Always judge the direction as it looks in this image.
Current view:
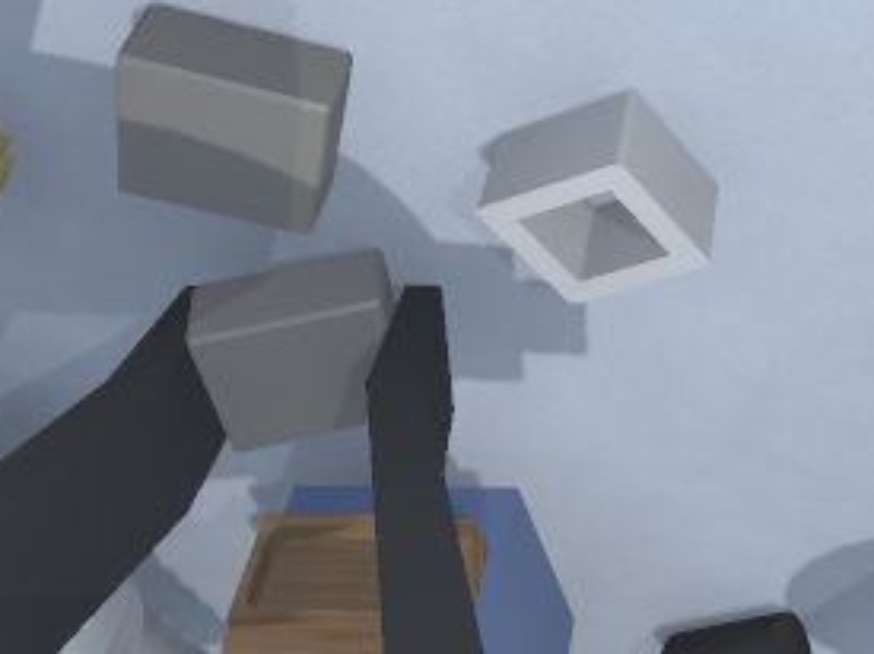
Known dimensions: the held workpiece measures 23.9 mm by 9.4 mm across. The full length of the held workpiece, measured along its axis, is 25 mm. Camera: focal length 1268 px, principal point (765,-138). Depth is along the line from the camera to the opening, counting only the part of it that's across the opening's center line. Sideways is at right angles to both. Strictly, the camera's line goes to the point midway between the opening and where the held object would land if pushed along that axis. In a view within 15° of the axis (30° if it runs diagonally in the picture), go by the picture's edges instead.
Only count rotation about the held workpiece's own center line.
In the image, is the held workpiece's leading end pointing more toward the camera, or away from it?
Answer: away
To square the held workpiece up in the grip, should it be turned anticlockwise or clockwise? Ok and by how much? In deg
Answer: 14° clockwise
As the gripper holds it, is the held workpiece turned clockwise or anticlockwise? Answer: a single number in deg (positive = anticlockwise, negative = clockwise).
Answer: 14
